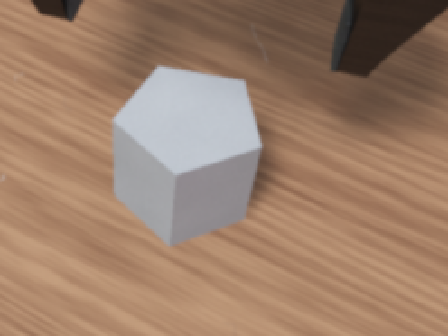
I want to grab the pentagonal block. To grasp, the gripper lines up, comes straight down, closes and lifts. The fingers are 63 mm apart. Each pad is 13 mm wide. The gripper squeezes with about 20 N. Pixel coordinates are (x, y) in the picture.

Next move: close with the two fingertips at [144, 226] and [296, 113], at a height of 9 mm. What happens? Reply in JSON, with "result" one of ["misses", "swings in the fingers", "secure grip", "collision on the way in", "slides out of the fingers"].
{"result": "secure grip"}
